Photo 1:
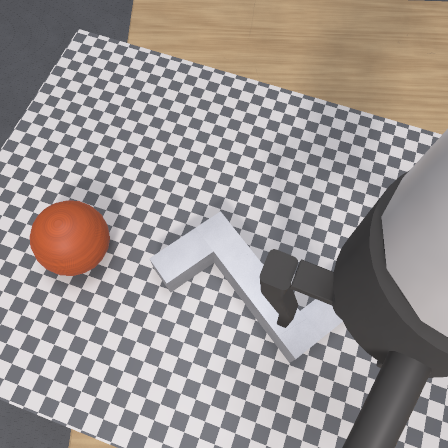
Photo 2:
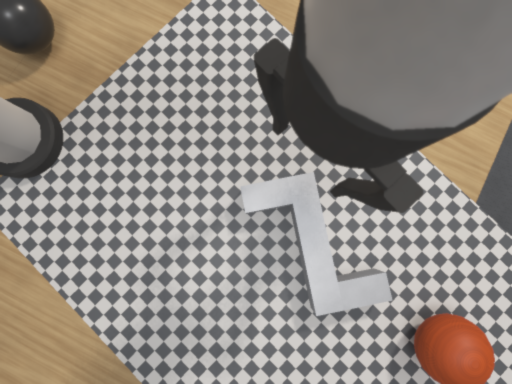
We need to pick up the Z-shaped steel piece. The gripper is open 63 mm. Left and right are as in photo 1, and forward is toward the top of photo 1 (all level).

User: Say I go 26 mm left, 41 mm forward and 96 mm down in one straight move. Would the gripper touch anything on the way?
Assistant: Yes
